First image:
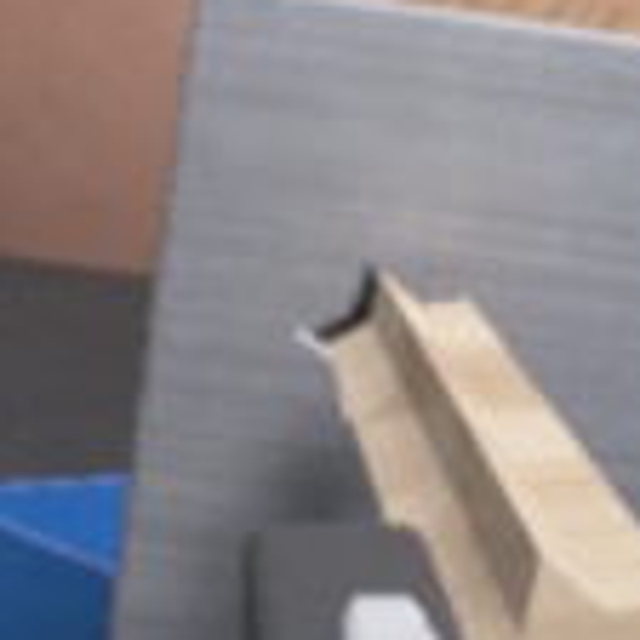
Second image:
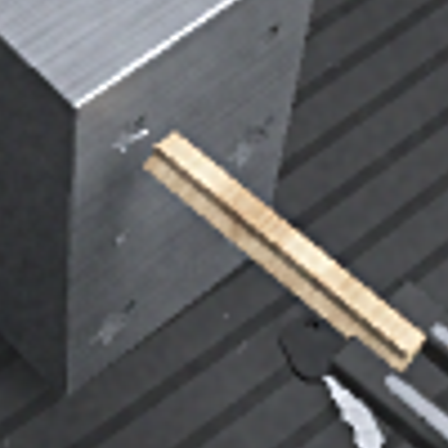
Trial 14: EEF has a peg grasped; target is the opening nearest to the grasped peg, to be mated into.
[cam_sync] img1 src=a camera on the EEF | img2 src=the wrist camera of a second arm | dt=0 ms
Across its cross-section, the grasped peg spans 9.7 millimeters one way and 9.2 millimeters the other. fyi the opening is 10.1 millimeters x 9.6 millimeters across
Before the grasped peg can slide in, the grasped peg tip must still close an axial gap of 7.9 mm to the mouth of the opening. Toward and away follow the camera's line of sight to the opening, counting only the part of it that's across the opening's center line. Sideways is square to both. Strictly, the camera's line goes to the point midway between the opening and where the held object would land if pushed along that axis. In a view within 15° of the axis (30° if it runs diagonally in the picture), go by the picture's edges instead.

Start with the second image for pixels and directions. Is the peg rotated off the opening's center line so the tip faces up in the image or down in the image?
Down
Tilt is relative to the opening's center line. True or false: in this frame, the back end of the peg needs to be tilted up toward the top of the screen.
False
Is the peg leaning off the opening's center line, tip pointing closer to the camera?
Yes
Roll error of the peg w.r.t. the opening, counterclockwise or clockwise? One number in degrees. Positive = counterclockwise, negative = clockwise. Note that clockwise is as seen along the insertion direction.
8
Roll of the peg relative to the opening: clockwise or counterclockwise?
Counterclockwise
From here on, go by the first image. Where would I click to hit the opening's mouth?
x=381, y=343
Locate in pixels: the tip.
x=404, y=345
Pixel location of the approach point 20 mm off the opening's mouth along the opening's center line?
x=390, y=395
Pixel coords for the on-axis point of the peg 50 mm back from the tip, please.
x=512, y=550
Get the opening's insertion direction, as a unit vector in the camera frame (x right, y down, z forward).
[0.06, -0.12, 0.99]
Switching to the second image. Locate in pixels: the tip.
x=160, y=150
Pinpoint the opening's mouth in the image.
x=131, y=133
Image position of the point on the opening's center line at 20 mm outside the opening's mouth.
x=196, y=194
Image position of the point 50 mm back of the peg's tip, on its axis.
x=342, y=300
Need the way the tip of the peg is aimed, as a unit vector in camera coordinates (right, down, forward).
[-0.69, -0.56, 0.47]
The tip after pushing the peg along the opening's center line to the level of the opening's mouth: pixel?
x=135, y=127
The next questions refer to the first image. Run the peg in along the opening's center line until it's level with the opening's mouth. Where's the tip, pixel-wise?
x=400, y=328
